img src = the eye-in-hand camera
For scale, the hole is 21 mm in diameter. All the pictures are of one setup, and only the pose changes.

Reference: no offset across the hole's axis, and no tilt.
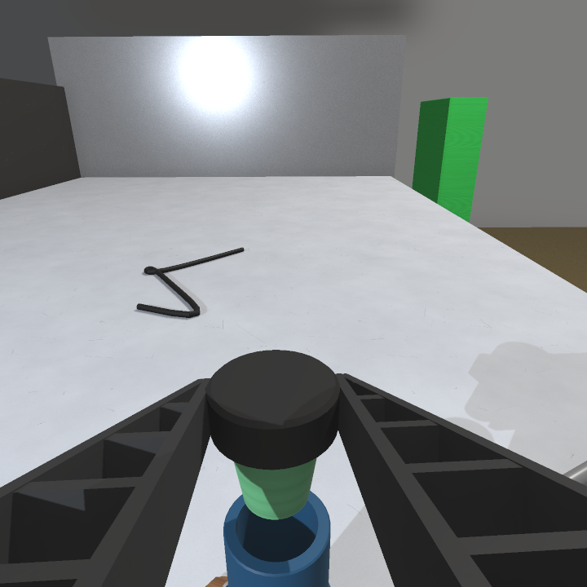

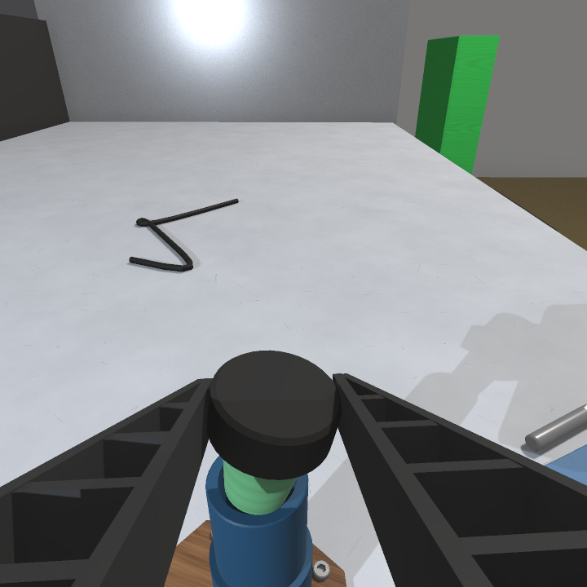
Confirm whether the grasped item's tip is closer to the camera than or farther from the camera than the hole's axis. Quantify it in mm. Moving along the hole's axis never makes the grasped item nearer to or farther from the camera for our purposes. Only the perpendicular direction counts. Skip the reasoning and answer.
closer, 5.2 mm

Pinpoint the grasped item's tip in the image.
(256, 484)

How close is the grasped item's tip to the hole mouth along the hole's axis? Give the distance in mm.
4.2 mm

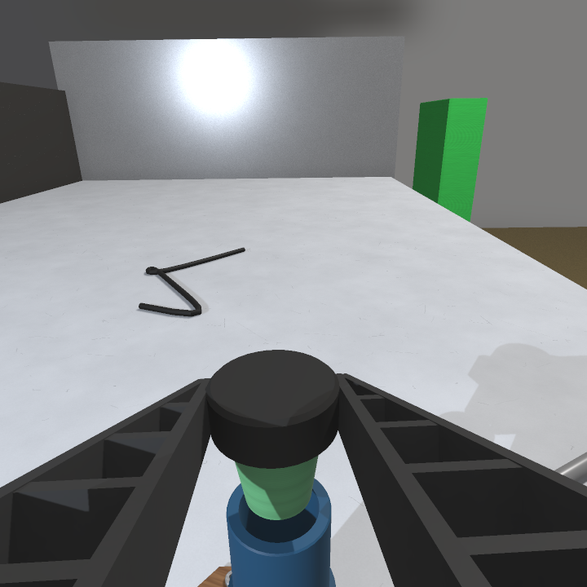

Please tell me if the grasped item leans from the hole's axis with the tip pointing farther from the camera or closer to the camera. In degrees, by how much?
closer, 1°

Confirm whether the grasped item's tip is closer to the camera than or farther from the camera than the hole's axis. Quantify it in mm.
closer, 3.6 mm

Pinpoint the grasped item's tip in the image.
(278, 491)

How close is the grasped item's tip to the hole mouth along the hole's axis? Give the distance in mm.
8.8 mm
